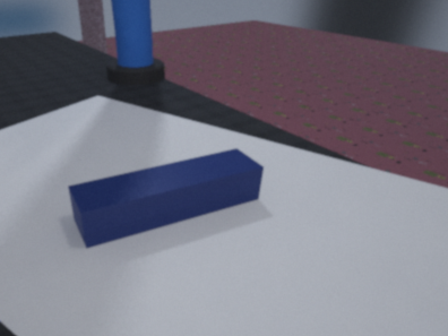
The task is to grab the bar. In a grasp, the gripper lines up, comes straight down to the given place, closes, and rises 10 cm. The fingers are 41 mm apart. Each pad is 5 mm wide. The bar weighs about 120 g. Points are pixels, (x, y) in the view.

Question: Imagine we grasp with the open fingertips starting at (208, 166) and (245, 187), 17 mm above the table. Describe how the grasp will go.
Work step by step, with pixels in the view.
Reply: Way in: clear.
The fingers overlap it by 12 mm from their tips.
Width at the pads: 35 mm
Once gripped, the pads press on it about 10° from head-on.
Weight: about 120 g
Center of mass: (169, 193), 47 mm horizontally from the middle of where it's gripped
The pads can hold that.
Answer: It's held firmly, and lifts cleanly.
